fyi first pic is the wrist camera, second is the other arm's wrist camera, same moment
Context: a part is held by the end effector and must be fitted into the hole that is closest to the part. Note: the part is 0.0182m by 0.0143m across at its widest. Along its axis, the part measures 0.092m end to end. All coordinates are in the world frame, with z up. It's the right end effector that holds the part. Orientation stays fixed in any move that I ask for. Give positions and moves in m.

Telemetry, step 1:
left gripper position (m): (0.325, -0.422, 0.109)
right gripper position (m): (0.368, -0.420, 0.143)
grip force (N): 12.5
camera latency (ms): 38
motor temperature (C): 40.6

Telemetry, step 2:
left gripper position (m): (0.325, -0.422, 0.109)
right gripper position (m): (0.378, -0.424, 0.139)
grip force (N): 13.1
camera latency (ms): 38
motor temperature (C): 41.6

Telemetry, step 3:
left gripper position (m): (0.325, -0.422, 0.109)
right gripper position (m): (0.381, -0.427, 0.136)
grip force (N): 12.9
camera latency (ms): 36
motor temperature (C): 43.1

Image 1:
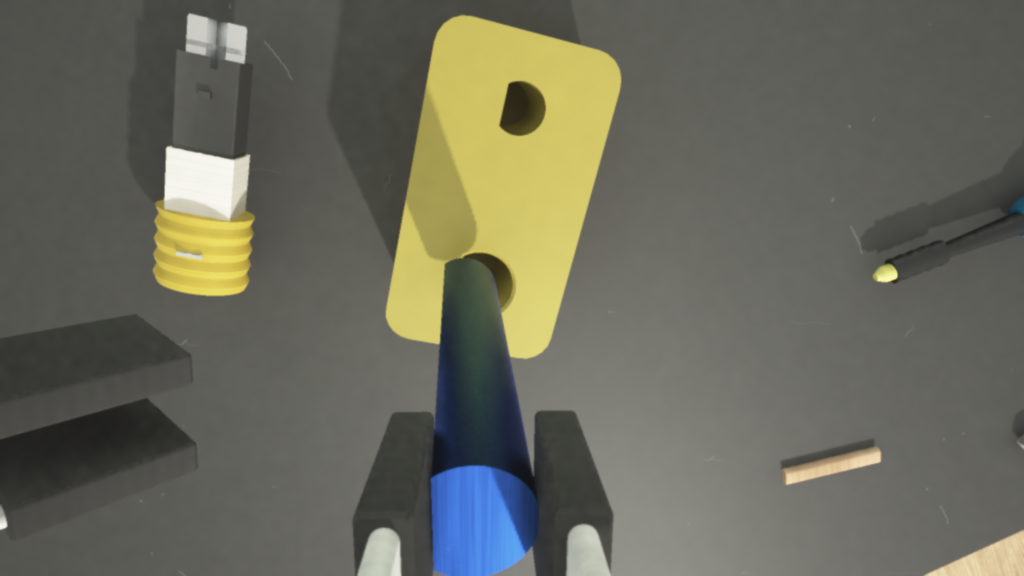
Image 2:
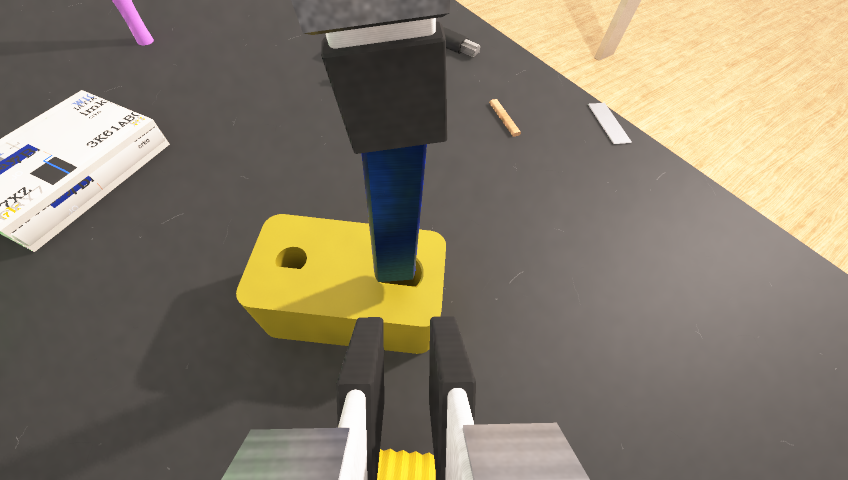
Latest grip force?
12.9 N
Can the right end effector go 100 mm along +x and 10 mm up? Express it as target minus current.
(0.100, 0.000, 0.010)
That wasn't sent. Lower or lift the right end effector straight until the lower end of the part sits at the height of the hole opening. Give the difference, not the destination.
(0.000, 0.000, -0.011)
